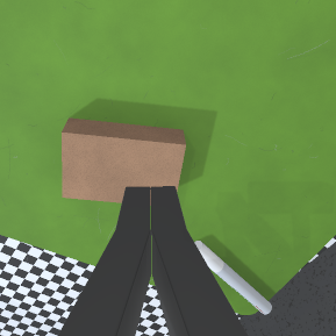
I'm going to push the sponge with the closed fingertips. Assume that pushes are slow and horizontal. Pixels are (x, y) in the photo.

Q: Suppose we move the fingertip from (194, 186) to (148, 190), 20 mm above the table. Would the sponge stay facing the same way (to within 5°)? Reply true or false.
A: false
